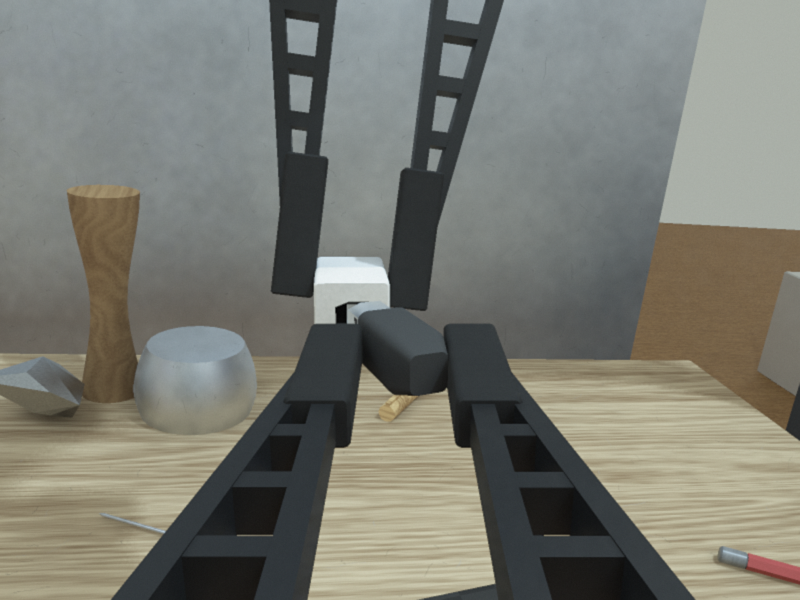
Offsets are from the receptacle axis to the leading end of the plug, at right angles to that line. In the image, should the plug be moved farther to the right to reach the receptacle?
No
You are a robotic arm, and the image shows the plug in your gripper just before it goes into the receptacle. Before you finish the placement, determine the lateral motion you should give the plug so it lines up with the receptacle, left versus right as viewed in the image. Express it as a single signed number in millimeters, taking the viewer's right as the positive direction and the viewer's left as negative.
-2.6 mm
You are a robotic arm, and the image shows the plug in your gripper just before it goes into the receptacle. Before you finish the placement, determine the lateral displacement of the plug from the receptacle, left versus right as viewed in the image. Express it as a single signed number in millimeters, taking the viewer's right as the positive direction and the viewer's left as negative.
+2.6 mm
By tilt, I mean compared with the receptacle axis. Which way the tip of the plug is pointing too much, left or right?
It points too much to the left.
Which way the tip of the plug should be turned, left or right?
It should be turned to the right.
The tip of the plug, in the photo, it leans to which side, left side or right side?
left
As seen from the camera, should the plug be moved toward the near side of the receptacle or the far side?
far
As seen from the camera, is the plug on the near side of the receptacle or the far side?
near
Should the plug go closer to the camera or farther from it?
Farther
